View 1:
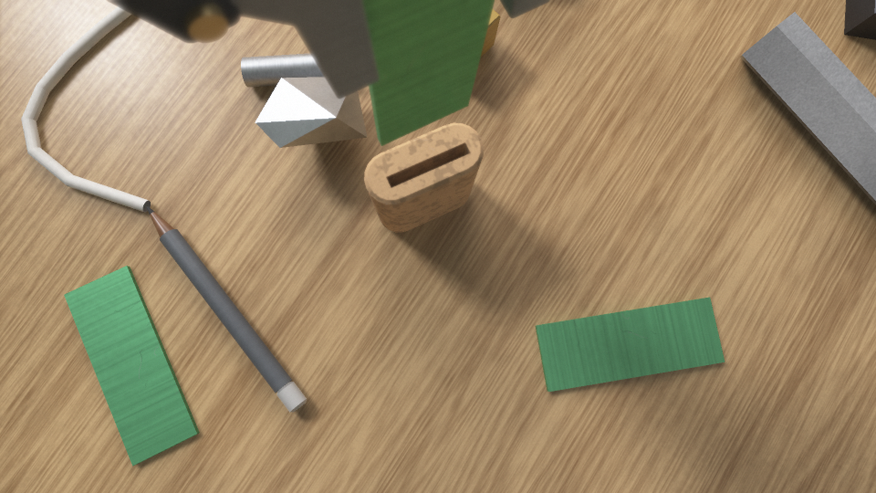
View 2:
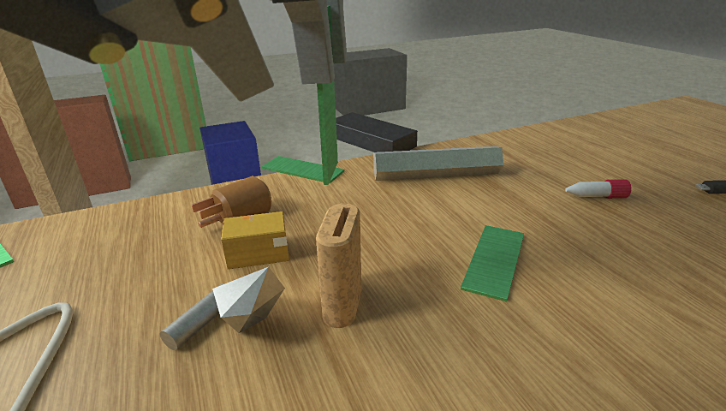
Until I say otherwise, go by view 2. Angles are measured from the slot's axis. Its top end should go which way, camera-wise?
Toward the camera.
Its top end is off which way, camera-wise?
Away from the camera.
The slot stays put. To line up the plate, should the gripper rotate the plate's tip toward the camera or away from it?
Rotate the tip 2° away from the camera.
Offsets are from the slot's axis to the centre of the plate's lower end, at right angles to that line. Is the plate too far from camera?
Yes
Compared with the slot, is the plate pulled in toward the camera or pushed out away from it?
Pushed out
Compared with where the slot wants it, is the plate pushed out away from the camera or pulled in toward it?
Pushed out
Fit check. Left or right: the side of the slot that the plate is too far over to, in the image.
Left
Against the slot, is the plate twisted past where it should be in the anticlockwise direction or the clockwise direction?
anticlockwise
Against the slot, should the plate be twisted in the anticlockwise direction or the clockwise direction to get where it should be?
clockwise
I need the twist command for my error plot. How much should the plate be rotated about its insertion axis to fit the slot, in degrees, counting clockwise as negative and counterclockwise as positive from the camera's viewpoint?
-2°
